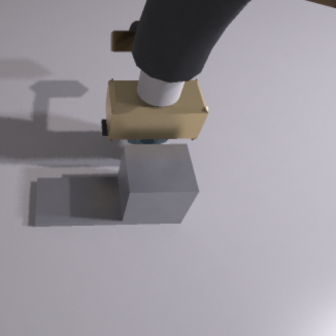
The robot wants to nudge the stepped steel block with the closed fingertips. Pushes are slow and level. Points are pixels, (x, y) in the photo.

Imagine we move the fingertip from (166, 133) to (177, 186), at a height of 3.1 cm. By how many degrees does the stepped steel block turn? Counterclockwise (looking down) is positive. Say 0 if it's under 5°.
-21
